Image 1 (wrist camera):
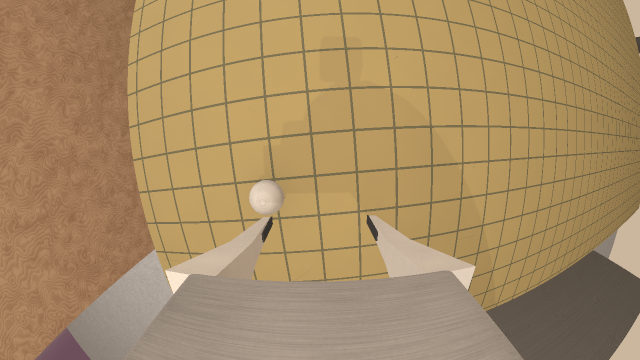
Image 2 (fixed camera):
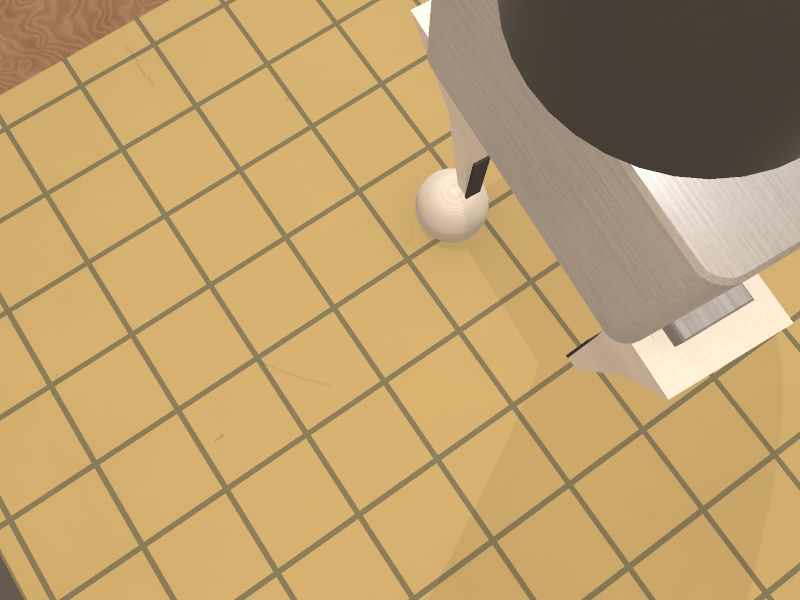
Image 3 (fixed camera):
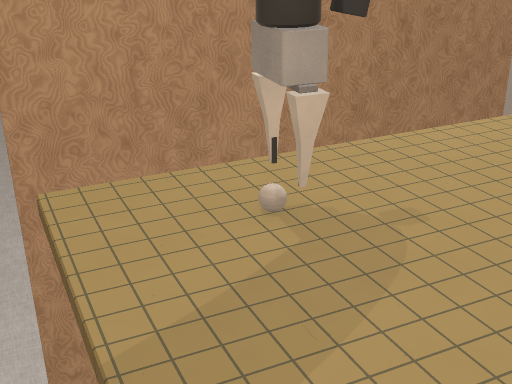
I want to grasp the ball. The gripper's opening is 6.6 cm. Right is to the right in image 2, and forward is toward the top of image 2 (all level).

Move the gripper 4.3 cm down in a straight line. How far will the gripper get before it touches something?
About 3.3 cm
